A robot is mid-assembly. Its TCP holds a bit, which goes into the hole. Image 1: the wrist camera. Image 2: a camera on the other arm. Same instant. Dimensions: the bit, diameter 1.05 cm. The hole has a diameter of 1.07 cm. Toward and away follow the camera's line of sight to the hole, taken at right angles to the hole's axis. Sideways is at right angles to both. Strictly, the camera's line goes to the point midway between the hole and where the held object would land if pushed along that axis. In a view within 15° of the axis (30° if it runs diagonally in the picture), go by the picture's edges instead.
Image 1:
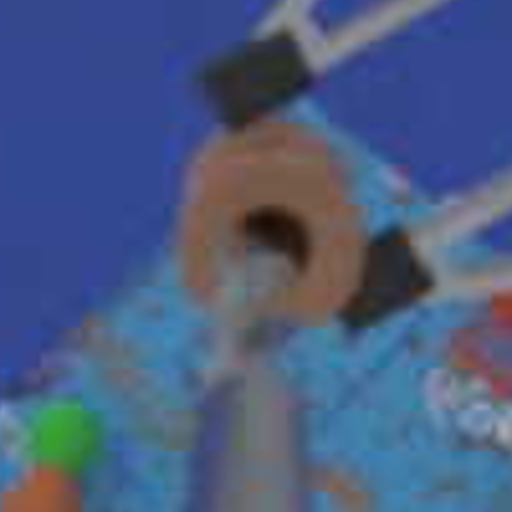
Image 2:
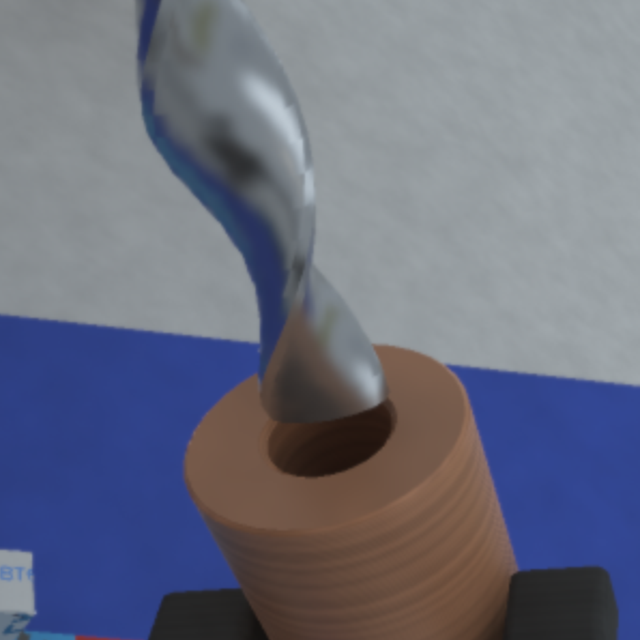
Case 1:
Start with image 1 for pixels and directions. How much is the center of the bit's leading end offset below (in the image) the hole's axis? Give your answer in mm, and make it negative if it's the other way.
+1.2

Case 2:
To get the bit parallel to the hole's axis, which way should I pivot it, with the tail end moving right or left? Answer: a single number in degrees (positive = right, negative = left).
+1

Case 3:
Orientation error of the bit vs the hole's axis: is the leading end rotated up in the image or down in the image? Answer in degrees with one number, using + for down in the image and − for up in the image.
+2

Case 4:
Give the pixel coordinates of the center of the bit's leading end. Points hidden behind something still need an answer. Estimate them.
(256, 260)

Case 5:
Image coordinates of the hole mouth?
(270, 248)

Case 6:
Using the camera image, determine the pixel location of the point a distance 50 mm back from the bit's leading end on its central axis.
(253, 377)

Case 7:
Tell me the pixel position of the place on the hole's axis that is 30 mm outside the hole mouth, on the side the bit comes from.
(274, 316)

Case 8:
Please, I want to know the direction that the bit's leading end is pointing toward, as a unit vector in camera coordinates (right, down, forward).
[0.01, -0.12, 0.99]

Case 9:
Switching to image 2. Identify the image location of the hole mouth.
(328, 429)

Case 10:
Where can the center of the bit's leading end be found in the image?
(329, 403)

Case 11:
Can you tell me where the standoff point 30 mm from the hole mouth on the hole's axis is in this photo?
(201, 122)

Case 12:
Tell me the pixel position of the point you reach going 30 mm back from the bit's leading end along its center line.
(215, 92)

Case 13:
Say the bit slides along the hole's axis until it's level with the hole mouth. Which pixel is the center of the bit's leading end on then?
(333, 412)

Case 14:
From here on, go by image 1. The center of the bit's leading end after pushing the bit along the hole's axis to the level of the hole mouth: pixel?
(256, 257)

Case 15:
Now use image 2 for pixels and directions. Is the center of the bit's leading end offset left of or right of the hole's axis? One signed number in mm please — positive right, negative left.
+0.9

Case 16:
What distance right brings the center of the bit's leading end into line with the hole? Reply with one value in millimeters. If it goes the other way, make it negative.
-0.9
